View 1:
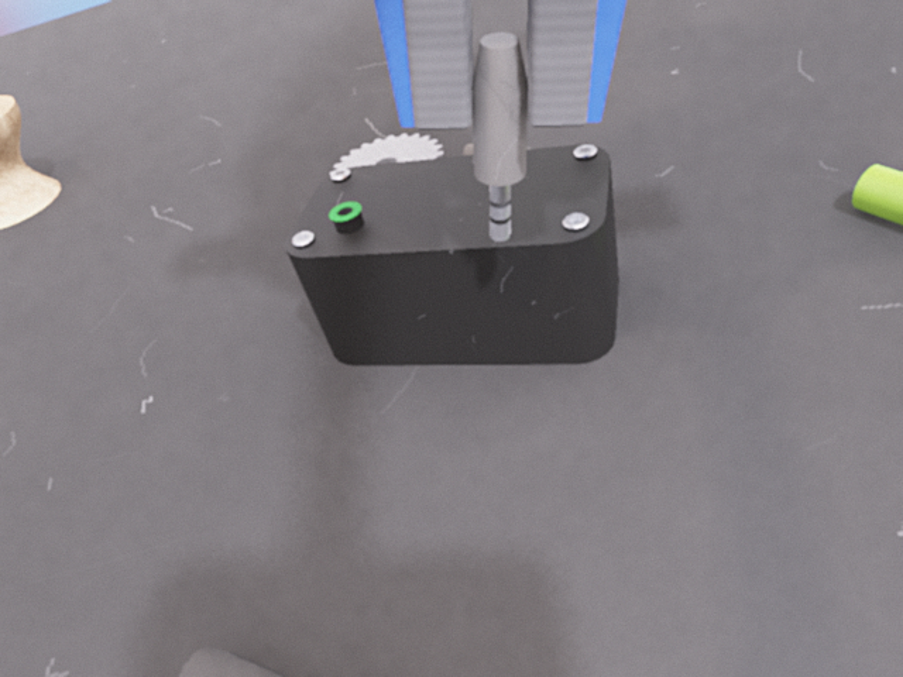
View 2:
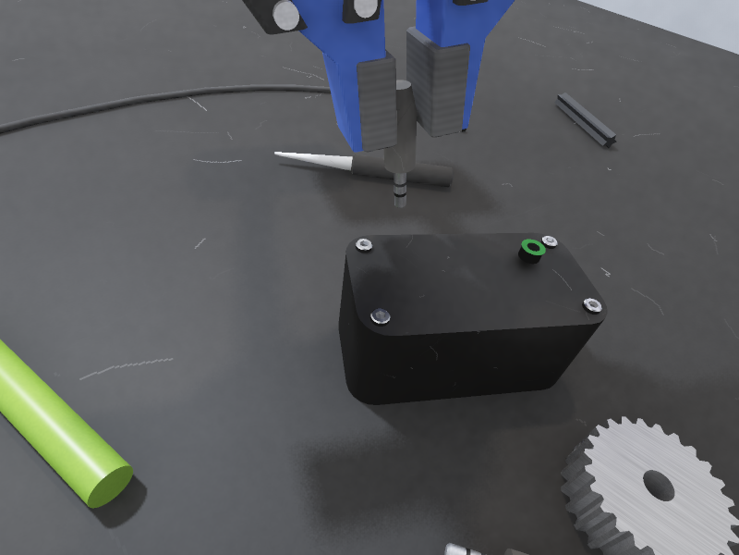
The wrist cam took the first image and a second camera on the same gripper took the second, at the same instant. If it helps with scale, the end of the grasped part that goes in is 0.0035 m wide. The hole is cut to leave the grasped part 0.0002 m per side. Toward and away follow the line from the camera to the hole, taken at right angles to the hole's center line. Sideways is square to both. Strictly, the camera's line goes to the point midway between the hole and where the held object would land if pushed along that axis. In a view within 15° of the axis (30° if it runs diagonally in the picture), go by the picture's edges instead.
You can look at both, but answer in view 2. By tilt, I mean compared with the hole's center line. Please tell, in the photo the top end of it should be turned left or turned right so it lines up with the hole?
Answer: right
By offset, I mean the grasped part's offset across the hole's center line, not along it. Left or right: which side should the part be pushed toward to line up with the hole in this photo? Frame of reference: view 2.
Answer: right
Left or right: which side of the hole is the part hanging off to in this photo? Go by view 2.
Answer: left
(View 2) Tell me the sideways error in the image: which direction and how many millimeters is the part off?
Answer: Left, 41 mm
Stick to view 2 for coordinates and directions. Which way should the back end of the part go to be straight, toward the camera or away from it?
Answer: Away from the camera, by 4.0°.
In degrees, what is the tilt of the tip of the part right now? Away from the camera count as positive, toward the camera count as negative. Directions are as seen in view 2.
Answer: +4.0°
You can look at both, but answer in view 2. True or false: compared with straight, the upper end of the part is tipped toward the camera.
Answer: True
